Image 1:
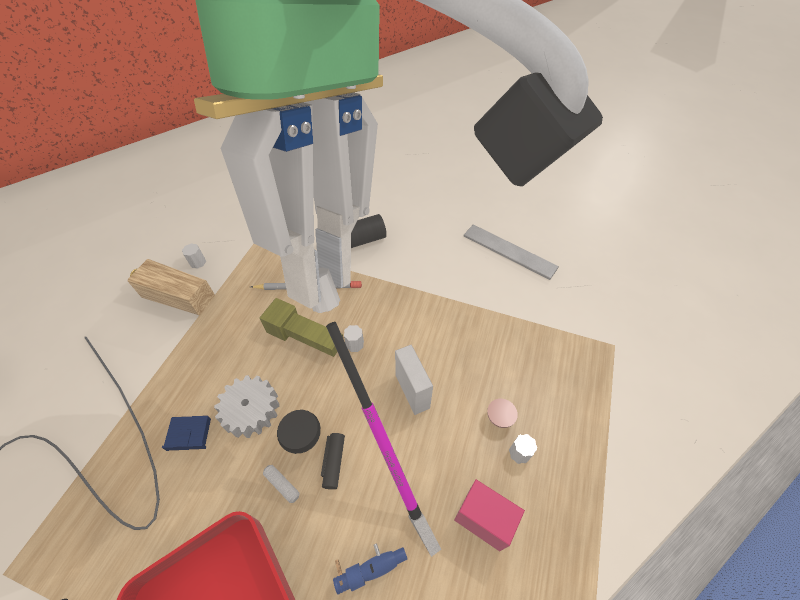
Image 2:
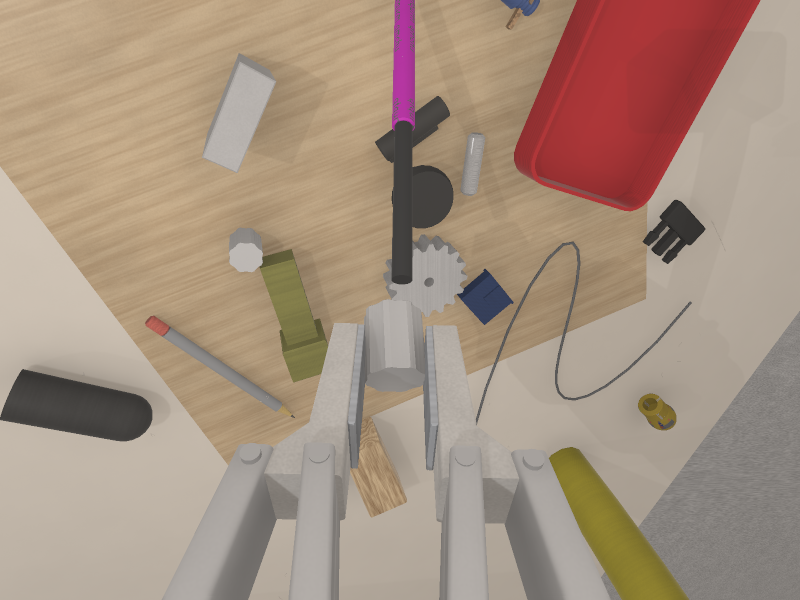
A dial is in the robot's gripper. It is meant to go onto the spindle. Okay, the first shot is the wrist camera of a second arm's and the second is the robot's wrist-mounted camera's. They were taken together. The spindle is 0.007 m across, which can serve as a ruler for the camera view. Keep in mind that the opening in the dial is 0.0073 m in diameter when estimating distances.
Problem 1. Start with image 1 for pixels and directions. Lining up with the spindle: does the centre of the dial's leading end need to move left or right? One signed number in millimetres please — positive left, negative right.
2.4

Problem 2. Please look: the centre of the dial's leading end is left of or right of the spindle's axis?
Right

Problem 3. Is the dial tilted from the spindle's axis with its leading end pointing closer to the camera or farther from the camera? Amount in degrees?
Farther, 9°

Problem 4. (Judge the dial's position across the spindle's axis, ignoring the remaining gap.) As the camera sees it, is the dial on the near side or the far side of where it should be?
the far side

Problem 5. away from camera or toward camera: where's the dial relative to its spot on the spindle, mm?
away from camera, 1.7 mm

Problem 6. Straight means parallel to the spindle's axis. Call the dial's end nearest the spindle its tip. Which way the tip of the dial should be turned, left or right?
It should be turned to the right.

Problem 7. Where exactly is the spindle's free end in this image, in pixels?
(331, 324)

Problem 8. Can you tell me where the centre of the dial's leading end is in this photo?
(326, 305)

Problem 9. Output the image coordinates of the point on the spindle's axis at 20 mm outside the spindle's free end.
(319, 297)

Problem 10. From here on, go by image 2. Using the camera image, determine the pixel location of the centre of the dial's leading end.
(392, 314)

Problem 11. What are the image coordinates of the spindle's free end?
(401, 279)

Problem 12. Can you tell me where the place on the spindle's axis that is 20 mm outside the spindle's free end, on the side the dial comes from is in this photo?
(401, 336)

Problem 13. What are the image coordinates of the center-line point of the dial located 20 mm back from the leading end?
(395, 371)

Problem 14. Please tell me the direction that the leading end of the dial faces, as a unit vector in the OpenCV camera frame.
[-0.05, -0.84, 0.54]

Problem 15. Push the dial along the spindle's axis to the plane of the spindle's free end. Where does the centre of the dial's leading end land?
(393, 279)

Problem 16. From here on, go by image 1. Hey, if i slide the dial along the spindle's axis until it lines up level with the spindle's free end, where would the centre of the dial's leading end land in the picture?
(334, 322)
